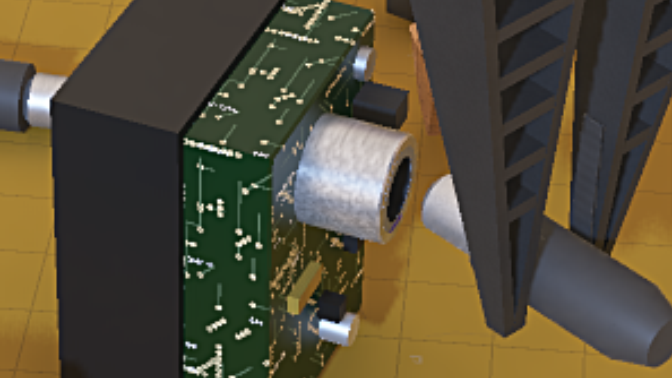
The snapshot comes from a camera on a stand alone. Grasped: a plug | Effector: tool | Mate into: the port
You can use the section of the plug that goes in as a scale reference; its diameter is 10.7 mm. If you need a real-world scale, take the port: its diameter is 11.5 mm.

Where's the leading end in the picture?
[437, 196]
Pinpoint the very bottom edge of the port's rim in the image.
[390, 222]
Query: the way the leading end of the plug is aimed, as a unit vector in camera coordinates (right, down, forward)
[-0.73, -0.47, 0.49]
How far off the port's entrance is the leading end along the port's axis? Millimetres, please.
6.6 mm
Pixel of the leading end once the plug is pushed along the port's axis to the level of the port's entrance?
[400, 187]
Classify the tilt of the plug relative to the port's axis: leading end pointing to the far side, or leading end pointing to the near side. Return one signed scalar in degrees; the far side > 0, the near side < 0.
19
